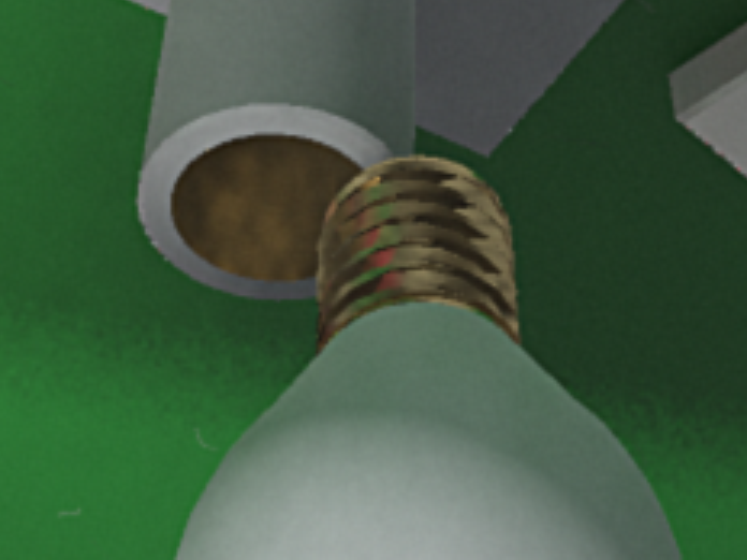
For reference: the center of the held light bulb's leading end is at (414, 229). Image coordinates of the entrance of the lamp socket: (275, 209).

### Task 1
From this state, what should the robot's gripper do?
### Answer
Swing the held light bulb's rear end 8° further from the camera, pivoting on its leading end. Move the held light bulb 10.1 mm to the left. Then slide it straight in.
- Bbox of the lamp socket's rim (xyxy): [170, 134, 379, 281]
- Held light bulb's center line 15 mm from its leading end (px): (420, 401)
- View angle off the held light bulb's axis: 42°
